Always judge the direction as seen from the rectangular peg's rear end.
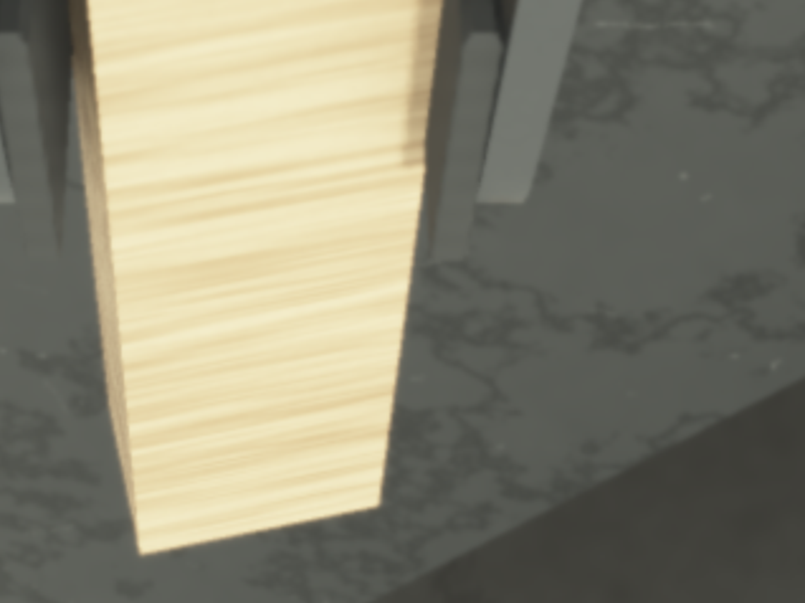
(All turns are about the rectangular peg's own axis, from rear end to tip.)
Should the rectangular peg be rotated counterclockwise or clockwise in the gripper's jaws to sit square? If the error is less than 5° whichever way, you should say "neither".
Clockwise
